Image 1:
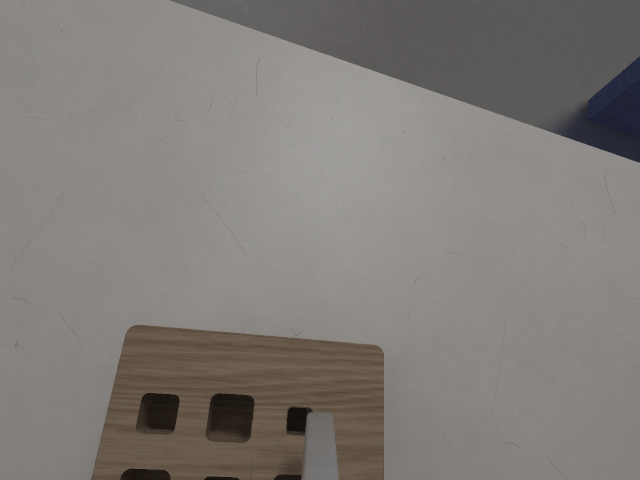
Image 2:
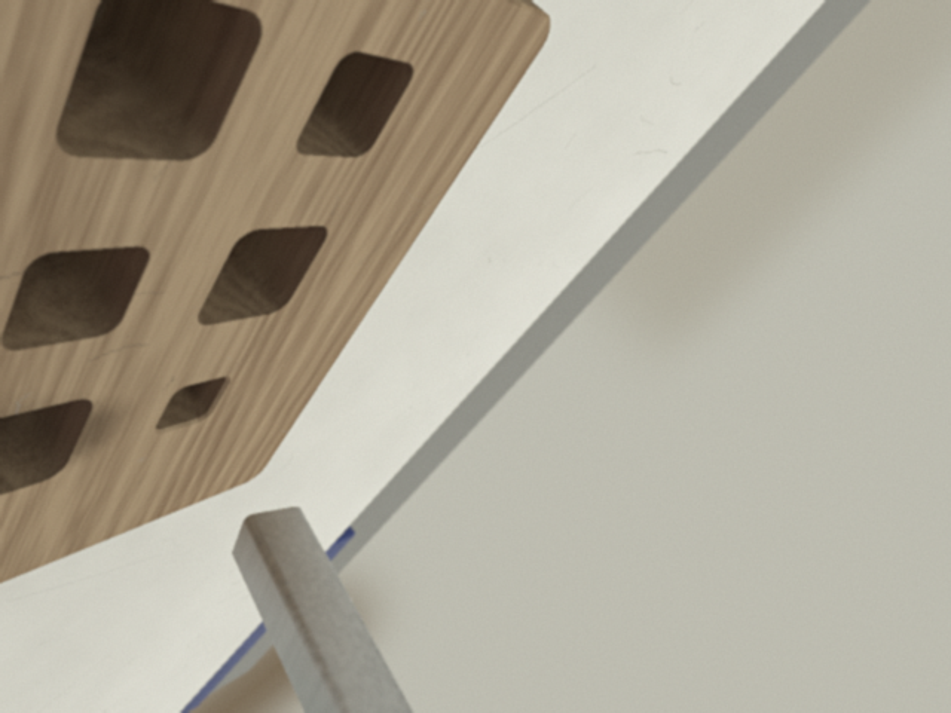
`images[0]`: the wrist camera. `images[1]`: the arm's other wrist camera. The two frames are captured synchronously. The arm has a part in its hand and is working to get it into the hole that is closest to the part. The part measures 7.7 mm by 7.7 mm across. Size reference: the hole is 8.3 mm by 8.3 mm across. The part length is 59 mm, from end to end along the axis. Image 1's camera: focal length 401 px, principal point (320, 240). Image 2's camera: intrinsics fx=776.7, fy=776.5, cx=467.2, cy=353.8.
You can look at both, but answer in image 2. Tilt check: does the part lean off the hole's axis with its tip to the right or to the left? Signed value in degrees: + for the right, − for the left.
+8
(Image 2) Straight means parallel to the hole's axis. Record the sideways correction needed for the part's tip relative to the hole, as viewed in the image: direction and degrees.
Left, 8°
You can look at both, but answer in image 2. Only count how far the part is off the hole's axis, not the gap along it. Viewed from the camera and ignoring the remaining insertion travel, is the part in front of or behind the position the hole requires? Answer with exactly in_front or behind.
behind
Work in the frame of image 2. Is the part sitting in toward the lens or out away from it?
out
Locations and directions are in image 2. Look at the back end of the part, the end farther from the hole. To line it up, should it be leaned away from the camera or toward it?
Away
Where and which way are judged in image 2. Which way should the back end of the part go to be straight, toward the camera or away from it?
Away from the camera, by 18°.
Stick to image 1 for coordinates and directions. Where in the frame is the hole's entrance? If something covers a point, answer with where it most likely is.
(299, 421)
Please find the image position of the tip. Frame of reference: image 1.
(320, 425)
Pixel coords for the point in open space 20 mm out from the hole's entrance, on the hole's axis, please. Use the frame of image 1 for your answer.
(308, 426)
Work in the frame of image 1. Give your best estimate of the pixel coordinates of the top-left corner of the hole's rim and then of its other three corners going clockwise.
(288, 407), (313, 408), (311, 436), (285, 435)
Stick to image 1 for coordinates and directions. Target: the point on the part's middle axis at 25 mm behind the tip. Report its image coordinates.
(320, 470)
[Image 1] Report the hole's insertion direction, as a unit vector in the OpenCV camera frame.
[-0.17, 0.35, 0.92]
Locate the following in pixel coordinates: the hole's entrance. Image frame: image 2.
(193, 405)
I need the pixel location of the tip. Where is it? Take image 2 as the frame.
(266, 529)
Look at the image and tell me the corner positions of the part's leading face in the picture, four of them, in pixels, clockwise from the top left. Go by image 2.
(244, 513), (302, 503), (285, 544), (229, 556)
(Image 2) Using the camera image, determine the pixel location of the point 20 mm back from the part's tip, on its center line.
(335, 668)
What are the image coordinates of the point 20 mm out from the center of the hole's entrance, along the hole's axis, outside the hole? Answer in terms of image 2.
(286, 524)
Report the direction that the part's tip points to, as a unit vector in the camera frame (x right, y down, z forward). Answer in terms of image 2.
[-0.53, -0.62, 0.58]
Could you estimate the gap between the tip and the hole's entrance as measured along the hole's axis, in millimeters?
18.2 mm
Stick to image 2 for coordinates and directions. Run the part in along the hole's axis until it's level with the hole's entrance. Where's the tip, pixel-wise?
(183, 423)
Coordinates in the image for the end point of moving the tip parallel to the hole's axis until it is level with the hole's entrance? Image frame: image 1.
(310, 421)
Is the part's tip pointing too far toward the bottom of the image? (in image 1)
No
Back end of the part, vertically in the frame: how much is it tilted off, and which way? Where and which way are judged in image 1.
18°, down
